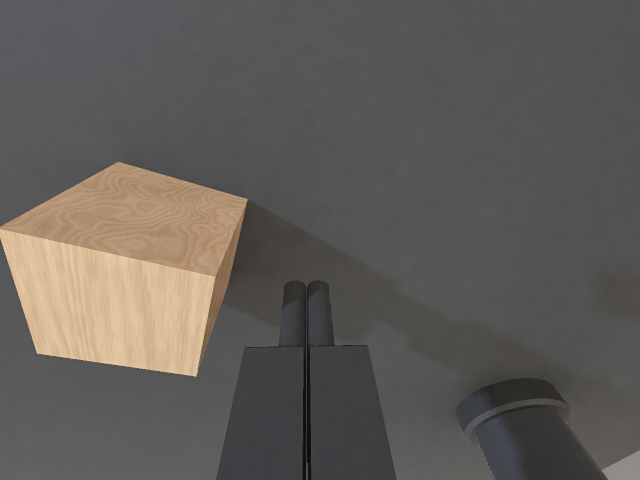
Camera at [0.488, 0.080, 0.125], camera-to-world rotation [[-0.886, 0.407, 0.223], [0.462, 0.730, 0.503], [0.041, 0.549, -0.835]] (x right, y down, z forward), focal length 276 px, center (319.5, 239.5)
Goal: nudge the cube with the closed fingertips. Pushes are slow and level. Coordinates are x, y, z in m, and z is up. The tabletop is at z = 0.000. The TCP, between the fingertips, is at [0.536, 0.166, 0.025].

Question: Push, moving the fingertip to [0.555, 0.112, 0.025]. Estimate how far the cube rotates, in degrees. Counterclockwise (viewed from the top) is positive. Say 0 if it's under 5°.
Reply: 32

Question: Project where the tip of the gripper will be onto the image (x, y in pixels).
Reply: [200, 229]

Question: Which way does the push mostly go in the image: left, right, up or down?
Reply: left

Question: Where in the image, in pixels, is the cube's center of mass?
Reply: [156, 266]

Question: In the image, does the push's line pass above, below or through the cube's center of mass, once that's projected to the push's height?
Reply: Above it
